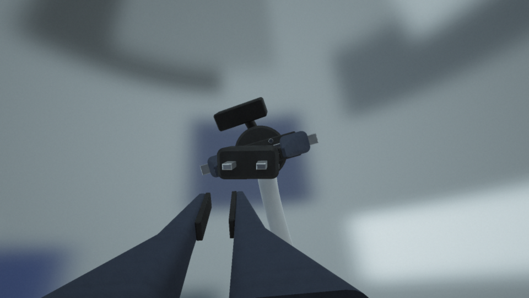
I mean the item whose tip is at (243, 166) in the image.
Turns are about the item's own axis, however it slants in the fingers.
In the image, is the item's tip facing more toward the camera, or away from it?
Toward

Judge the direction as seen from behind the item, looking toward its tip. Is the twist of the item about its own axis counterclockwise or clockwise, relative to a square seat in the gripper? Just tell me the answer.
Counterclockwise
